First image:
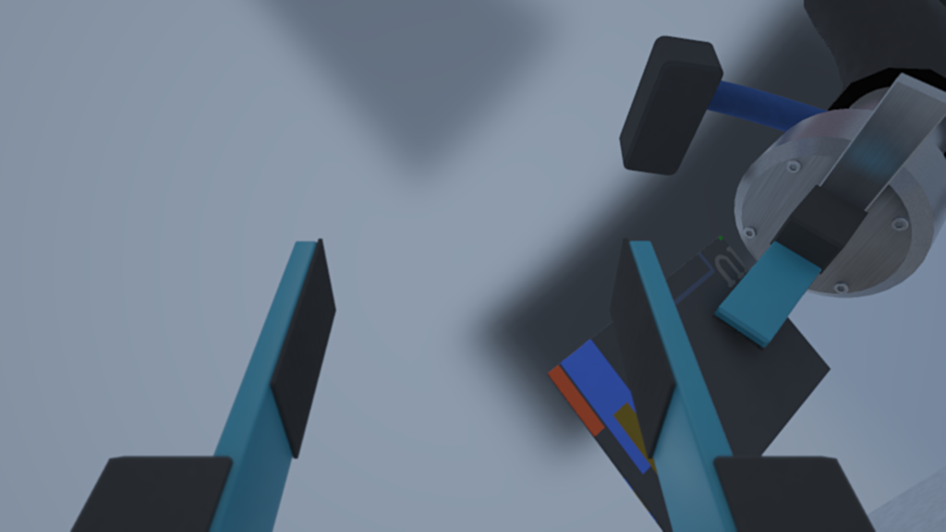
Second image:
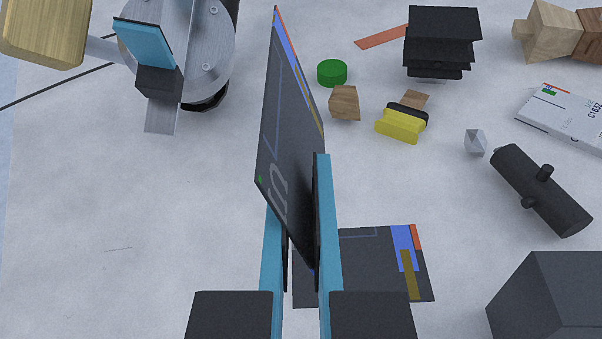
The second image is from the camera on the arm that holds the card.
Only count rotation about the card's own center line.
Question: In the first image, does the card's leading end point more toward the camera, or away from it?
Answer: Toward
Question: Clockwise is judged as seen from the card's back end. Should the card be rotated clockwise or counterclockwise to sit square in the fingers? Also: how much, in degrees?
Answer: 20° clockwise
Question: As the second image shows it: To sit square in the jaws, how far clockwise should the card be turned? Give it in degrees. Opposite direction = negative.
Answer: +20
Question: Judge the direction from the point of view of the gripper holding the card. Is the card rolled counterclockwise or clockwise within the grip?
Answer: Counterclockwise
